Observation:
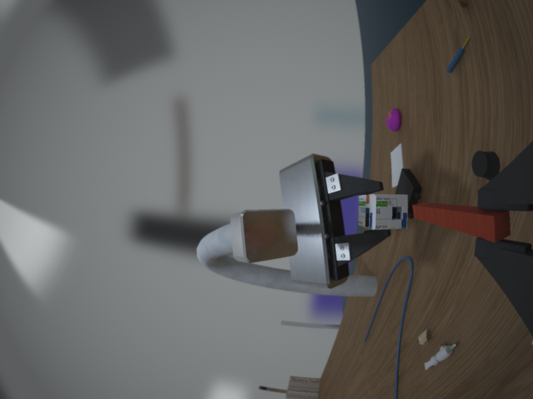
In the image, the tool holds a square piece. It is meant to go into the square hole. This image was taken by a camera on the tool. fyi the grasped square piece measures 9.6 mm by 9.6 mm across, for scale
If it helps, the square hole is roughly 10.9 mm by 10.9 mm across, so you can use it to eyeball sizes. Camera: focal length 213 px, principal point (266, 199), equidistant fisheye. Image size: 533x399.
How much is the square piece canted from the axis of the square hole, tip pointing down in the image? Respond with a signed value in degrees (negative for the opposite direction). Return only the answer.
-2
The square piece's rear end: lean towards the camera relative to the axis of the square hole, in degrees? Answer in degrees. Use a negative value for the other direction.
12
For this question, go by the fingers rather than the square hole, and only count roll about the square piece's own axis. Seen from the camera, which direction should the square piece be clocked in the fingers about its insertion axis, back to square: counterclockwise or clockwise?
clockwise
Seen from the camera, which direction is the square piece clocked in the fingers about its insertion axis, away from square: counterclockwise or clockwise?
counterclockwise
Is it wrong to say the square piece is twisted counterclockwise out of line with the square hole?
No
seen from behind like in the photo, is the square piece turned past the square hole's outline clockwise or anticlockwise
anticlockwise
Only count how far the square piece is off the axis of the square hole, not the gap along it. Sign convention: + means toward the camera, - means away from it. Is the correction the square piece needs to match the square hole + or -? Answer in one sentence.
The correction is +.
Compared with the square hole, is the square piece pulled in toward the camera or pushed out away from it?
Pushed out
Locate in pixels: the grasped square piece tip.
(418, 210)
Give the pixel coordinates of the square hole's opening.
(397, 213)
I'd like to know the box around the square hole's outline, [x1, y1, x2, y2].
[391, 206, 402, 219]
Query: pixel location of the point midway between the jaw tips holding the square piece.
(481, 222)
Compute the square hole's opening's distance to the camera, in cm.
19.0 cm
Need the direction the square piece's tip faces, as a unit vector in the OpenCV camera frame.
[0.29, -0.02, 0.96]
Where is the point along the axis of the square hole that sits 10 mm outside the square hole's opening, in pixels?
(403, 213)
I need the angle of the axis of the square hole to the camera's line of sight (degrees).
30°
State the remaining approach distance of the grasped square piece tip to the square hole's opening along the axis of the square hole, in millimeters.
29 mm
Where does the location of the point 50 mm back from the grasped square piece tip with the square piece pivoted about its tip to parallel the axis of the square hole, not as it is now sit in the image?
(467, 213)
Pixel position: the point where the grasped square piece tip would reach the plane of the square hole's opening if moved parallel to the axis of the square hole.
(400, 208)
